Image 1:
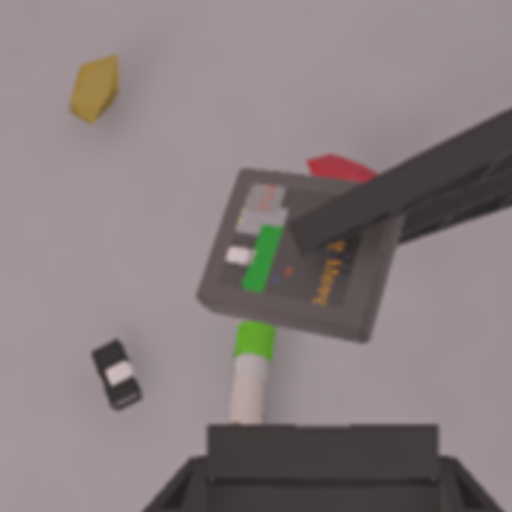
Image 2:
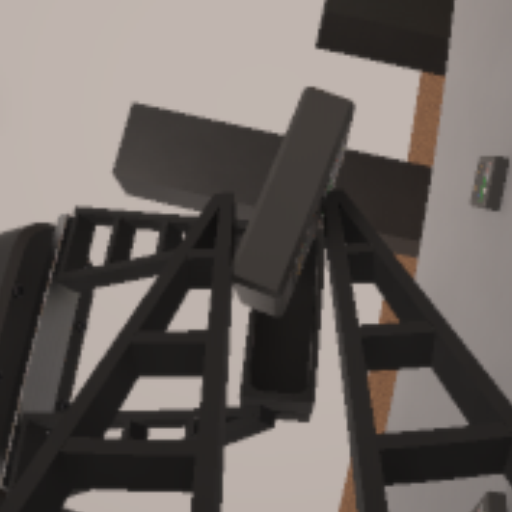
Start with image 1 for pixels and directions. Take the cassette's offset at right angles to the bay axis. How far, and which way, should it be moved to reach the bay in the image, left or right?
10.7 mm right

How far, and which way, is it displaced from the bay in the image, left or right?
10.7 mm left

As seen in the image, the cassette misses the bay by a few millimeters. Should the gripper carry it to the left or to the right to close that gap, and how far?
To the right, 10.7 mm

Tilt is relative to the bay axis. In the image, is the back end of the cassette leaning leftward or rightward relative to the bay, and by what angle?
Rightward, 16°

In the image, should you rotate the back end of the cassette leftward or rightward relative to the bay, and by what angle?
Leftward, 16°

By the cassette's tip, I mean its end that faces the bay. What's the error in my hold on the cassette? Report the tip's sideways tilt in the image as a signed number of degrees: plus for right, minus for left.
-16°

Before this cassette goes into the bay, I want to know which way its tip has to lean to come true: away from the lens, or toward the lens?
Toward the lens

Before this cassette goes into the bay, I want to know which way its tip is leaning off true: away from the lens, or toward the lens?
Away from the lens
